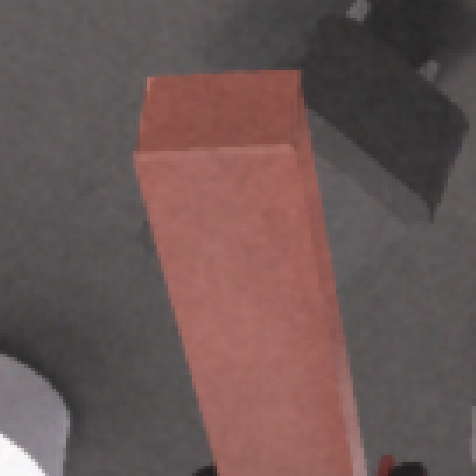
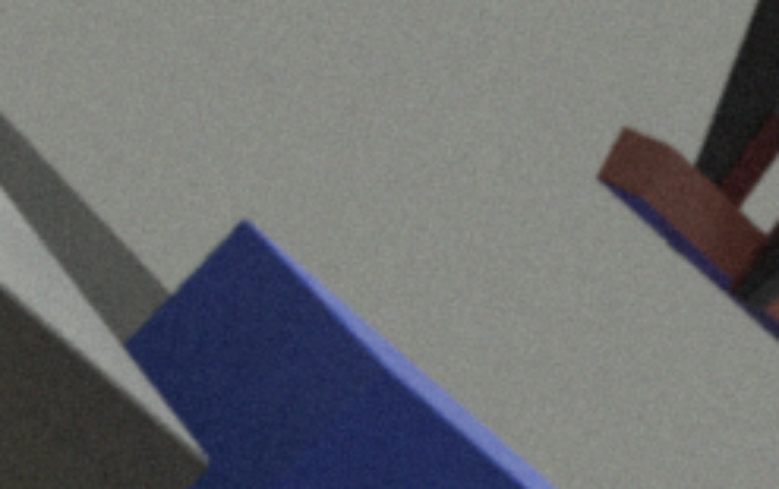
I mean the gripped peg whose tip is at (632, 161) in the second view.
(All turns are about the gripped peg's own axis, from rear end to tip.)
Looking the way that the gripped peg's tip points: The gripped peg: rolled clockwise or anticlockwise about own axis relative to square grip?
Clockwise
